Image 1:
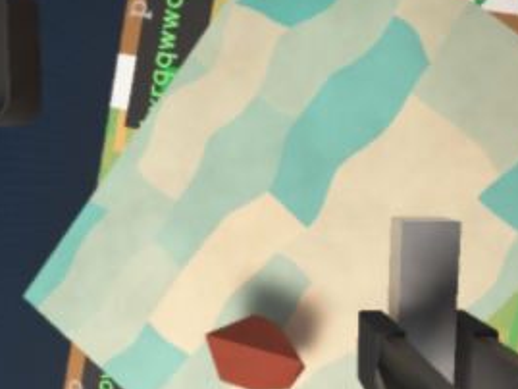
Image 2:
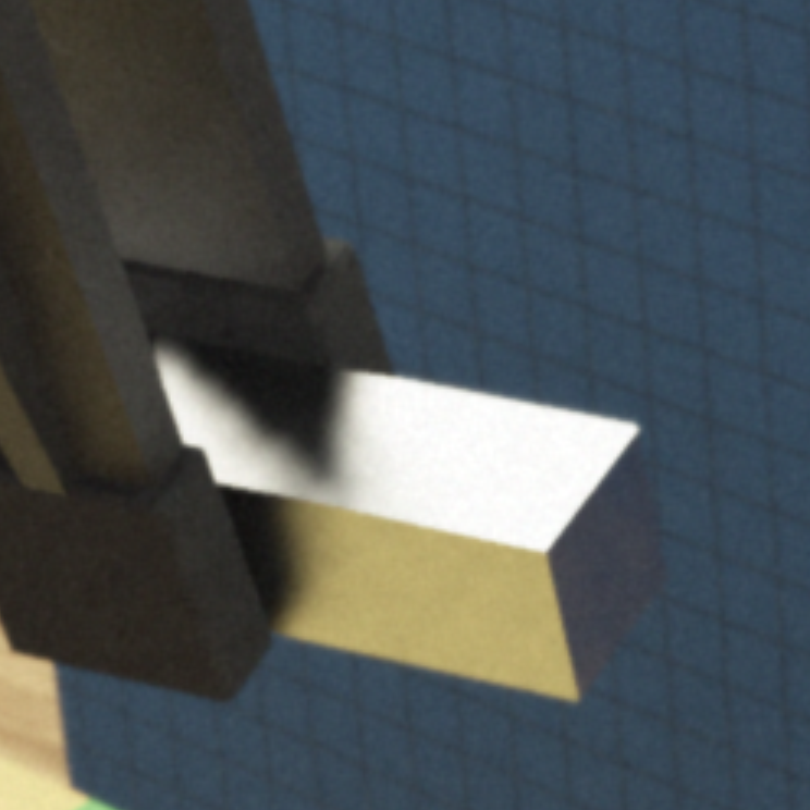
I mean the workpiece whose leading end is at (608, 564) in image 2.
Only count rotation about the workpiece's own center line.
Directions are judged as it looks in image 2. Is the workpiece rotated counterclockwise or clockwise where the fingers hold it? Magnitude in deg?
clockwise, 5°
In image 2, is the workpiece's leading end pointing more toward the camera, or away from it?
toward
